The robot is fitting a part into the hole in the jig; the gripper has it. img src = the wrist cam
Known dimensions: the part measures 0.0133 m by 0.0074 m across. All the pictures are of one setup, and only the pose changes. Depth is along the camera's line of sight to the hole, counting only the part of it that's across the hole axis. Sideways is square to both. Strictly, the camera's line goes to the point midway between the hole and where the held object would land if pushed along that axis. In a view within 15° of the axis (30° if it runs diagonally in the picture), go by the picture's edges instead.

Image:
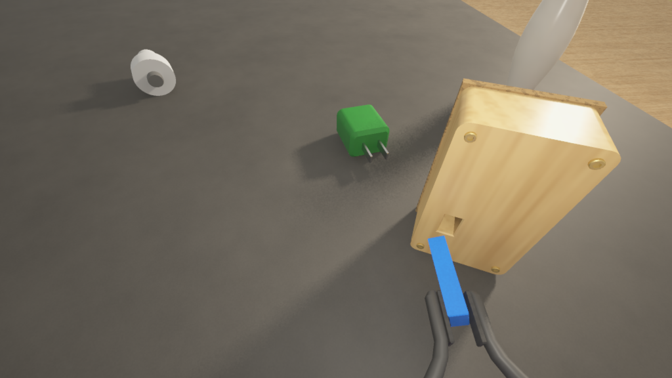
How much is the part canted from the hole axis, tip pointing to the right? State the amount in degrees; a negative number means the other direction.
-19.8

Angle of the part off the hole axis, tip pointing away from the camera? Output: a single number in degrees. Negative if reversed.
-4.4

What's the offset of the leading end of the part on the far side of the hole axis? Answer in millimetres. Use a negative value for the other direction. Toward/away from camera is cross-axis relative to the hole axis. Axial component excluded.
-1.5

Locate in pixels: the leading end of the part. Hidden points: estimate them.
(437, 243)

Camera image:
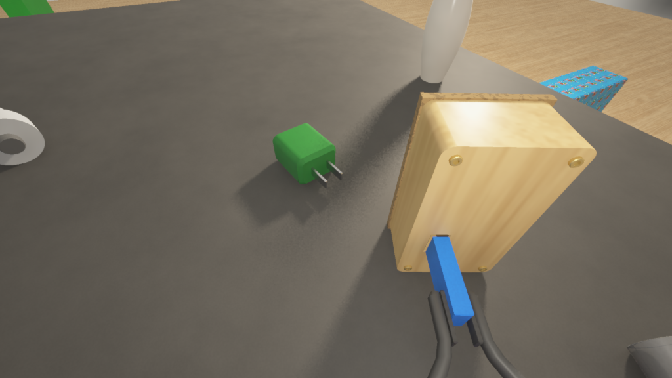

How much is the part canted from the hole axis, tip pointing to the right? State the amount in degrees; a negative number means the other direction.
0.0

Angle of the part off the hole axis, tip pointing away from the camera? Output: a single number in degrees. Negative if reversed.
0.0

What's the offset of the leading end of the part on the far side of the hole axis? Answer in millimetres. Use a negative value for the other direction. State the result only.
0.0

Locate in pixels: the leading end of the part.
(436, 243)

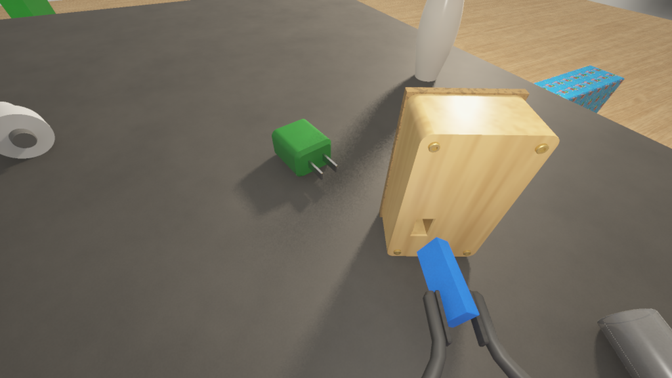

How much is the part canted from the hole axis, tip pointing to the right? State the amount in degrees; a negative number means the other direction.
-4.8

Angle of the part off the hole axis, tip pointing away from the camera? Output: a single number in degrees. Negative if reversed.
3.0

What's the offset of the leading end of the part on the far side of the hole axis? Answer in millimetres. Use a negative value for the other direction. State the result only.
-1.2

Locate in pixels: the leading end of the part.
(431, 246)

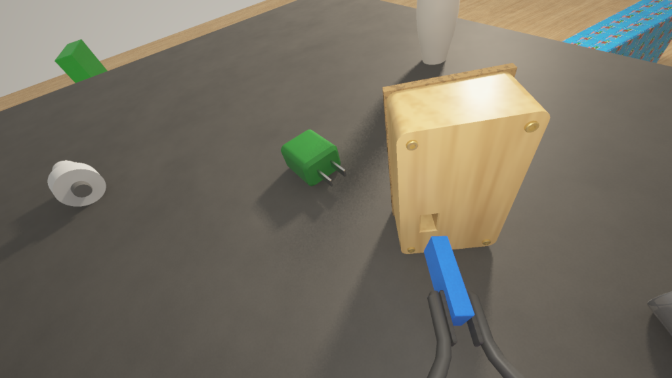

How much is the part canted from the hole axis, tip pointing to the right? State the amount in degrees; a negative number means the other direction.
-0.9

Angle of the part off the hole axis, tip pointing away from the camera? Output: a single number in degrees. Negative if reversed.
-1.4

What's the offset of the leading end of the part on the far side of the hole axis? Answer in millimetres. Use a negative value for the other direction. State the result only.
0.2

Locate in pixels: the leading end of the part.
(434, 243)

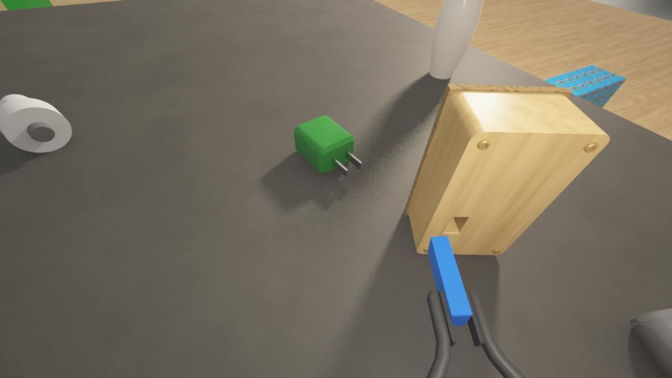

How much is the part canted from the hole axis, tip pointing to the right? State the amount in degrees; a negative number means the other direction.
0.0

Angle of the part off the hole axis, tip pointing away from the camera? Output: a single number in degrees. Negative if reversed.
0.0

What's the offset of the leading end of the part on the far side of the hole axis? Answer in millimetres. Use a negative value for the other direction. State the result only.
-8.7

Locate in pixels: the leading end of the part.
(437, 243)
